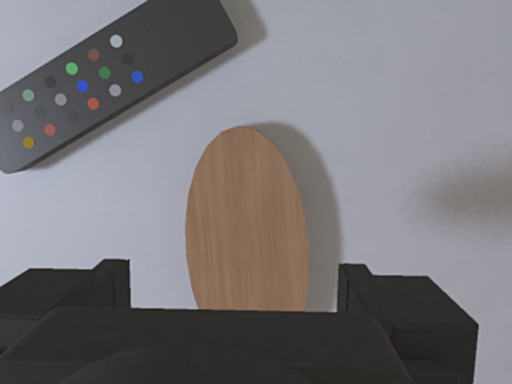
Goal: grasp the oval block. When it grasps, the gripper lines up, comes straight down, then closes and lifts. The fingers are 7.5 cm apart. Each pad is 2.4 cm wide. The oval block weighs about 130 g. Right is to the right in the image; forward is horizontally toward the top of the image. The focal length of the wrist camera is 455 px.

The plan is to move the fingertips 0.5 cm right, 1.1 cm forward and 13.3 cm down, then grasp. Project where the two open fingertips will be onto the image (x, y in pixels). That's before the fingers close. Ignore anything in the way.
[196, 199] and [312, 201]

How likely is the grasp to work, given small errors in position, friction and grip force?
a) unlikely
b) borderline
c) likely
a

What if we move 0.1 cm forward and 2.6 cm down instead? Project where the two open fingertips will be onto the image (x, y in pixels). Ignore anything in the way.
[148, 265] and [327, 269]

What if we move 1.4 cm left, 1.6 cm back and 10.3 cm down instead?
[159, 252] and [285, 254]

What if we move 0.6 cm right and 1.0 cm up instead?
[140, 301] and [360, 305]
